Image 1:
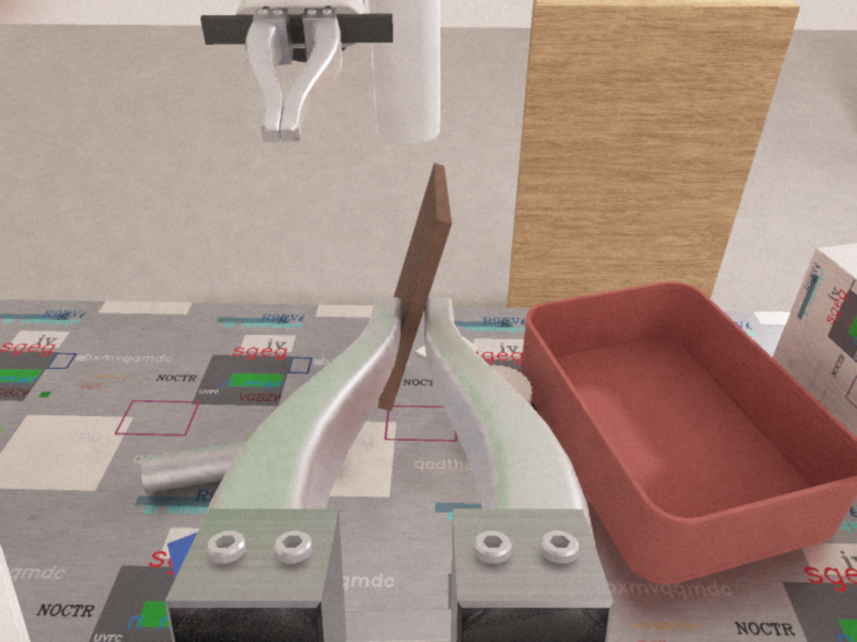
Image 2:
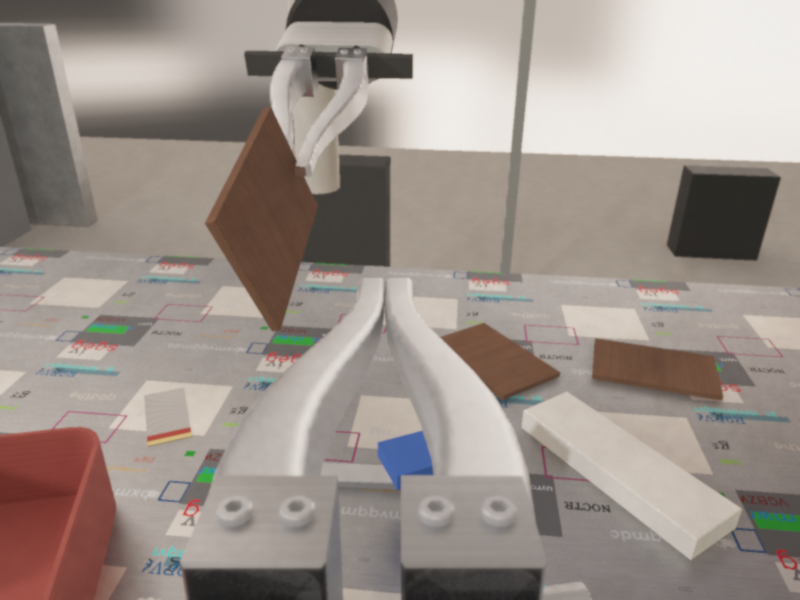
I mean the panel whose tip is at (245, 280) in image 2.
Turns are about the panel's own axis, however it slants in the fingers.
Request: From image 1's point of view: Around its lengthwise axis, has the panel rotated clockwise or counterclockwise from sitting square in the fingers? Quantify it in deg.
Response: Clockwise, 17°

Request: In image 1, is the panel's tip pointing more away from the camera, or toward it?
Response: Away

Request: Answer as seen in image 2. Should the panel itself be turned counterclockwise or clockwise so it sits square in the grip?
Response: Clockwise

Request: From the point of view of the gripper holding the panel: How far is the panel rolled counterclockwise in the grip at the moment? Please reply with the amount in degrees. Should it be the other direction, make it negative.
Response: -17

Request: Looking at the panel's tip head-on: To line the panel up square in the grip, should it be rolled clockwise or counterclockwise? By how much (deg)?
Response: Clockwise, 17°
